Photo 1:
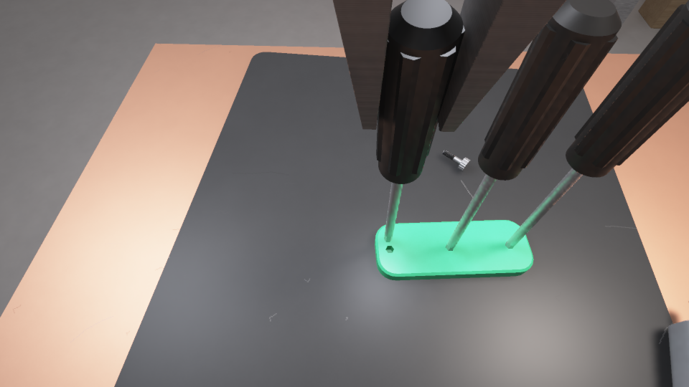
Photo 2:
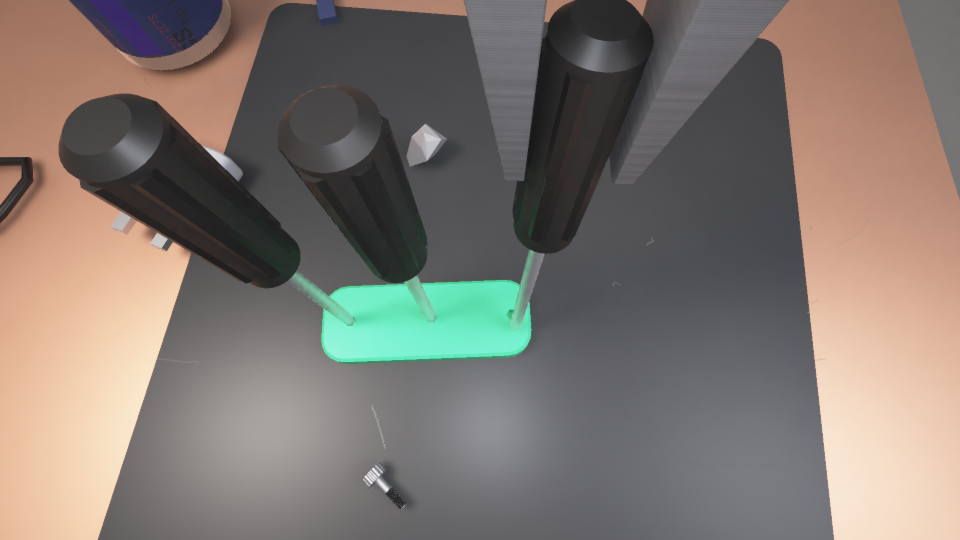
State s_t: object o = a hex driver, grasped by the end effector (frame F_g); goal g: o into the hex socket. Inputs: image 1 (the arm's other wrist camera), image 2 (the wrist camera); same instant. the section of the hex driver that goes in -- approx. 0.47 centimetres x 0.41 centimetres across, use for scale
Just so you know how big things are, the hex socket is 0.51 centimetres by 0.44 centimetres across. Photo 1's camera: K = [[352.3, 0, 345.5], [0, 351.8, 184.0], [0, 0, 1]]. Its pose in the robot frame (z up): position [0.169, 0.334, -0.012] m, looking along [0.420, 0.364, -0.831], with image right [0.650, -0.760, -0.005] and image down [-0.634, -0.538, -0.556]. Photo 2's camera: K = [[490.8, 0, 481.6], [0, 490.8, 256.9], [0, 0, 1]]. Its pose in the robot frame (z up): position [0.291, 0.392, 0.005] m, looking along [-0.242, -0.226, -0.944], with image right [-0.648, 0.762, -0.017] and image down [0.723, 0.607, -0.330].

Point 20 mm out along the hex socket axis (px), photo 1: (393, 234)
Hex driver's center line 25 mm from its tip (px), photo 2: (520, 306)
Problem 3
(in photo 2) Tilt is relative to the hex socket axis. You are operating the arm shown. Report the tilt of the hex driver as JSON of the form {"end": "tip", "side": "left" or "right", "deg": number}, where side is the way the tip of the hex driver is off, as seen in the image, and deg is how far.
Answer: {"end": "tip", "side": "left", "deg": 3}
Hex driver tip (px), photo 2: (514, 327)
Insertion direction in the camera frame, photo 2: [0.02, 0.33, 0.94]
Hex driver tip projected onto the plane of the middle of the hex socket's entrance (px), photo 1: (387, 240)
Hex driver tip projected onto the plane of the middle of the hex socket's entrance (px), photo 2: (514, 327)
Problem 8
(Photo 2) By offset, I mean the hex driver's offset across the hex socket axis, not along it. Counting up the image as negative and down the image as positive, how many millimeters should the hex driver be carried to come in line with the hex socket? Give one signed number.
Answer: -5.9 mm
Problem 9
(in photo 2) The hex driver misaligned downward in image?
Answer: Yes
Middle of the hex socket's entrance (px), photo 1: (389, 249)
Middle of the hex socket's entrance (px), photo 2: (512, 314)
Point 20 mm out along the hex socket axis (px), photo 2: (514, 303)
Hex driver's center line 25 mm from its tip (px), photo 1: (390, 224)
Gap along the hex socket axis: 1.6 mm
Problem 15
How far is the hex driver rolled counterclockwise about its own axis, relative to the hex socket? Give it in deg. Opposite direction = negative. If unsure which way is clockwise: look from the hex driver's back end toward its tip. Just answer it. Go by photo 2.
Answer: -5
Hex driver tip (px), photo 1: (387, 239)
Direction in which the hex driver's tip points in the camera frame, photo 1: [0.05, 0.46, 0.89]
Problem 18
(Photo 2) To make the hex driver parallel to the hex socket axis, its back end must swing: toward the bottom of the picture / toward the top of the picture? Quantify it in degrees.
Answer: 7° down
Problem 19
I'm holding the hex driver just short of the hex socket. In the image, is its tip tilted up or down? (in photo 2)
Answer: Down
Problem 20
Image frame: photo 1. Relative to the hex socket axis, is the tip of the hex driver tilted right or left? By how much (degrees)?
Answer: 1° right
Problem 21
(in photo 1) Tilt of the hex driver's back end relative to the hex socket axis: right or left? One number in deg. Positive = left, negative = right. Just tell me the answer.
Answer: +1
